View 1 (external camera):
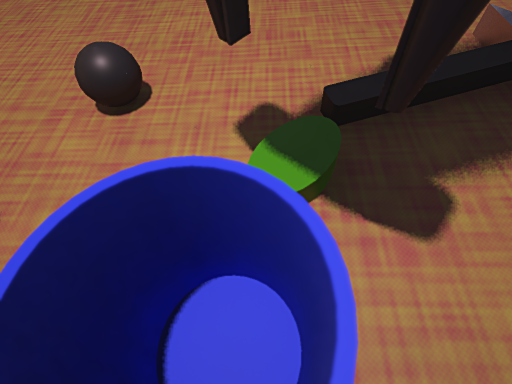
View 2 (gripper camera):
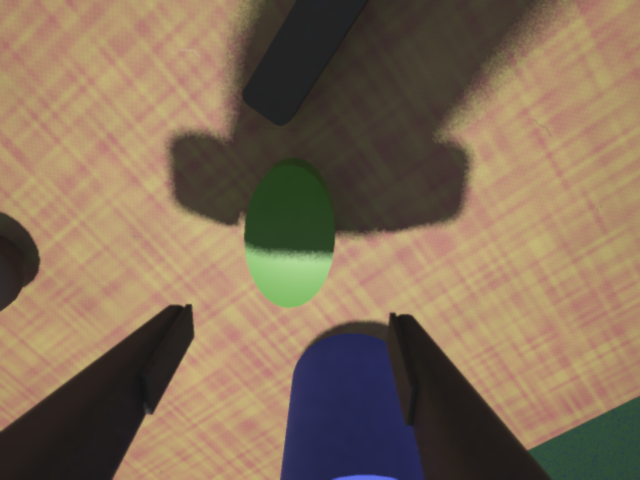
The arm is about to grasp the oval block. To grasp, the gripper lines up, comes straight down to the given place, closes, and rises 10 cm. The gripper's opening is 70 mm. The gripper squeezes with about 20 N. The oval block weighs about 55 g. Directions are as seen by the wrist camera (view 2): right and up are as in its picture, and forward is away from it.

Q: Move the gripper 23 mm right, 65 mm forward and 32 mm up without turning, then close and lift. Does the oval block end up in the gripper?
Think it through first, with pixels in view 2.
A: Open fingertips: (277, 234) and (412, 239)
Their height above the table: 14 mm
Way in: a finger hits the oval block at (272, 227).
Answer: No

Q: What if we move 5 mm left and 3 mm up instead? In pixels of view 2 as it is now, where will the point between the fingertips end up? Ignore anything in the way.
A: (276, 316)

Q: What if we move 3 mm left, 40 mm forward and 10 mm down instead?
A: (290, 327)

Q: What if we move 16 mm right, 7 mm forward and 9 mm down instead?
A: (335, 344)

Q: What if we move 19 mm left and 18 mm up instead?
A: (237, 273)

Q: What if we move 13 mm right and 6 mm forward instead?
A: (325, 321)

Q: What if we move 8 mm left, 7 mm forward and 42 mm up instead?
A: (270, 208)
